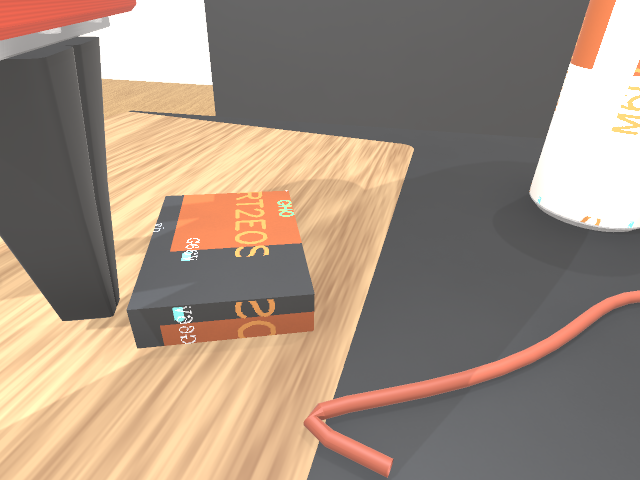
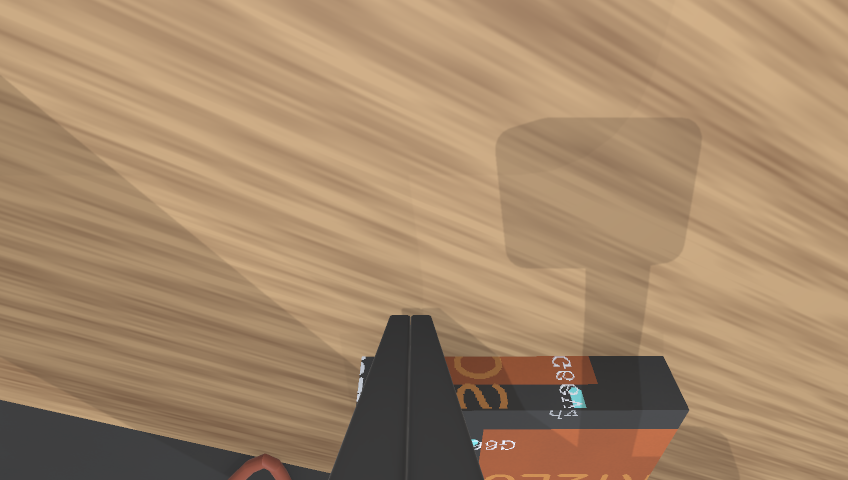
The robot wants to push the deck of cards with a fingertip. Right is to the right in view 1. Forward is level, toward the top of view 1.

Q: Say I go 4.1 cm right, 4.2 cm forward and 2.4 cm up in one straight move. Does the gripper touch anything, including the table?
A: Yes
